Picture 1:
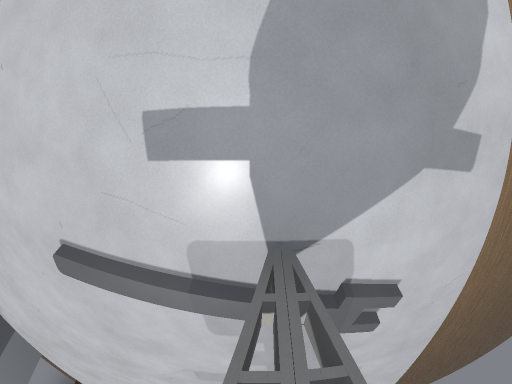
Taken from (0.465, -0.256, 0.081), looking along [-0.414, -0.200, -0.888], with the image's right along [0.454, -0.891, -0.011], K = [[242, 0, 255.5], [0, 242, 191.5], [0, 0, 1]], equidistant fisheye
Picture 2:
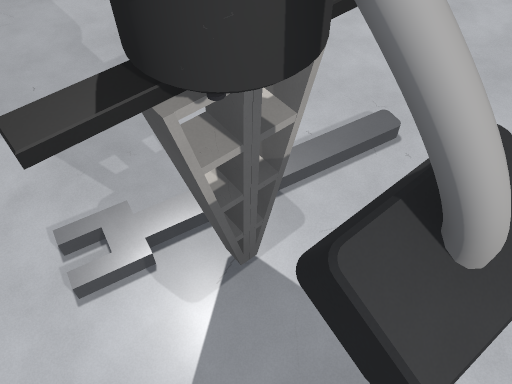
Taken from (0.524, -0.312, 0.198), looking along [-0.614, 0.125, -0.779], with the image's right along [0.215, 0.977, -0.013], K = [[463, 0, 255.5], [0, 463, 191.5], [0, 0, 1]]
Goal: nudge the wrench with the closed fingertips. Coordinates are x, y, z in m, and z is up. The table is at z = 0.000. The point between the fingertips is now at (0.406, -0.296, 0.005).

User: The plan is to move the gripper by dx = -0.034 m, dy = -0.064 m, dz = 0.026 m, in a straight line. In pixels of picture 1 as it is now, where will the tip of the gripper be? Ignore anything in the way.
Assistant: (349, 362)

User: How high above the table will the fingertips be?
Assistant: 0.031 m

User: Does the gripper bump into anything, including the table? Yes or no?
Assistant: No

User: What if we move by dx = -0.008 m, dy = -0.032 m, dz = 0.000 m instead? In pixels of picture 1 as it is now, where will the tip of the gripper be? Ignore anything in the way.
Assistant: (326, 288)

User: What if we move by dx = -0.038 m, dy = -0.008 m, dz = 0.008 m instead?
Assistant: (255, 322)

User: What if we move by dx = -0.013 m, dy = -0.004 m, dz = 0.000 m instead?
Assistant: (273, 280)
